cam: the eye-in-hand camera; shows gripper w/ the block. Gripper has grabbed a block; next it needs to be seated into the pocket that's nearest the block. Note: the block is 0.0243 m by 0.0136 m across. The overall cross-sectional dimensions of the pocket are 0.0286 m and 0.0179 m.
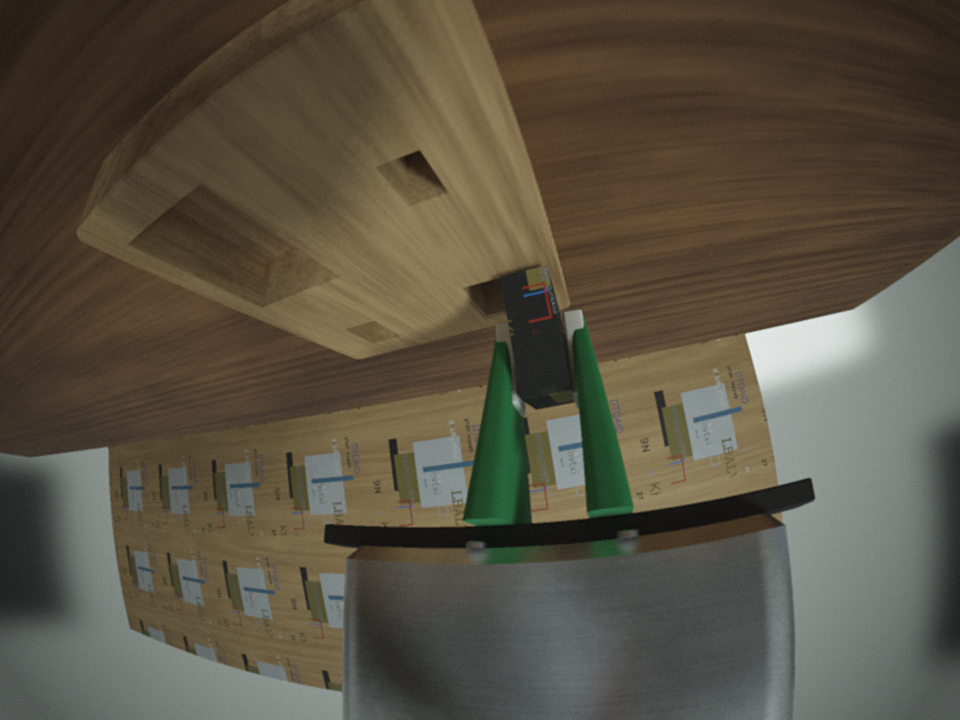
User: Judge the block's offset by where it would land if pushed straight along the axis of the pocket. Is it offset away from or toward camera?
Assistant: Toward
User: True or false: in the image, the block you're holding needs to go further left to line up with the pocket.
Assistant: True
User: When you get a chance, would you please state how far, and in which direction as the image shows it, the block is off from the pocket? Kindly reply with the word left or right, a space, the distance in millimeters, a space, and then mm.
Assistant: right 10.3 mm
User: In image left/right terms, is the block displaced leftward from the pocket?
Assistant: No
